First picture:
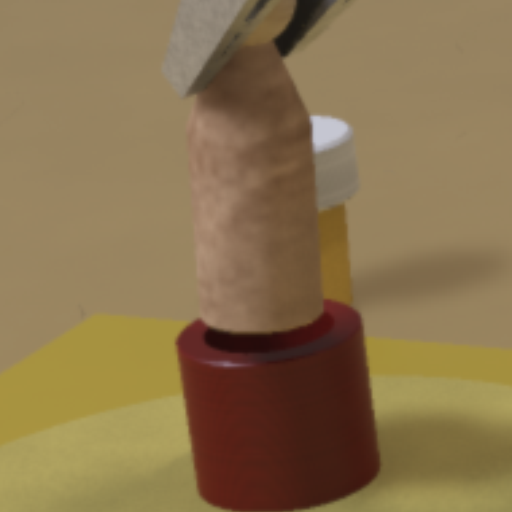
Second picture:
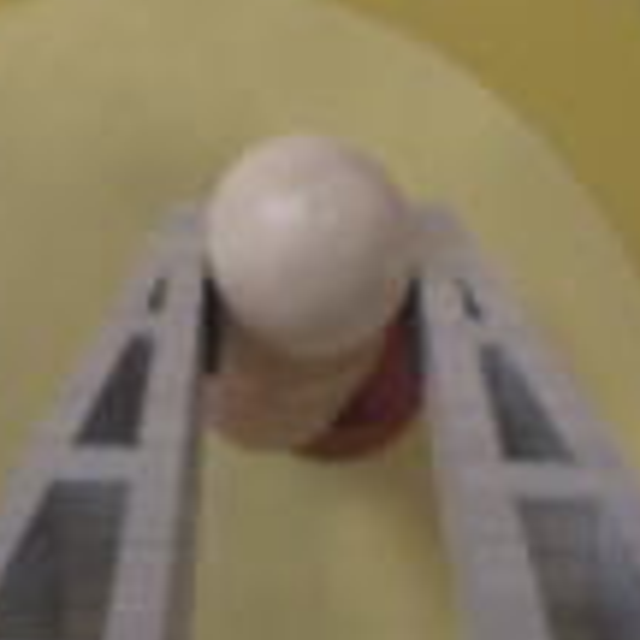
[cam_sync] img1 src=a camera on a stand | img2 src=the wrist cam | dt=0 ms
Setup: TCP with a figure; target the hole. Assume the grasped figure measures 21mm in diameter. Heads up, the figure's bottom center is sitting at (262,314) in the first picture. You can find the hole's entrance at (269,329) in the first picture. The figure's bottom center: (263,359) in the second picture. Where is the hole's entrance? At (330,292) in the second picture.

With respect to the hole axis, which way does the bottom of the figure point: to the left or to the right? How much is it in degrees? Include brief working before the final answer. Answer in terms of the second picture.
Bottom at (263,359)
50 mm back along its center line: (302,259)
If it were straight, that would be at (264,250)
The difference has a component of 37.3 px to the right
At about 10.52 px/mm, that's 37.3 / 10.52 = 3.5 mm
Its upper end leans asin(3.5 / 50) = 4° that way, so its bottom points to the left
=> Left, 4 deg
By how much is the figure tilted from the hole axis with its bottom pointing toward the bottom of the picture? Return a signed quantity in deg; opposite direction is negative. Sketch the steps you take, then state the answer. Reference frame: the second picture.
Bottom at (263,359)
50 mm back along its center line: (302,259)
If it were straight, that would be at (264,250)
The difference has a component of 9.6 px toward the bottom of the picture
At about 10.79 px/mm, that's 9.6 / 10.79 = 0.9 mm
Its upper end leans asin(0.9 / 50) = 1° that way, so its bottom points toward the top of the picture
=> -1
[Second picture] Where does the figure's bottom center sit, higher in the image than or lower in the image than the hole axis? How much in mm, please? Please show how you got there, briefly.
Bottom at (263,359), hole at (330,292)
Gap along the axis ≈ 7.7 mm
Pushed straight in, it lands at (262,372)
Its miss has a component of 78.0 px toward the bottom of the picture
Scale that way ≈ 8.11 px/mm
Offset = 78.0 / 8.11 = 9.6 mm
=> Lower, 9.6 mm
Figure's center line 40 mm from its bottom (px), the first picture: (246,89)
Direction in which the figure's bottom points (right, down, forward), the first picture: [0.01, 0.95, 0.31]
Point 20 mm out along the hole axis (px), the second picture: (337,252)
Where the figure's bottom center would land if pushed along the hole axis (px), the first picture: (268,356)
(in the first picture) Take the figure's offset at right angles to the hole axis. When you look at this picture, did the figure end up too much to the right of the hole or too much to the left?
left
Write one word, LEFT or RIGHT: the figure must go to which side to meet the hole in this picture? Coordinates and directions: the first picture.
RIGHT
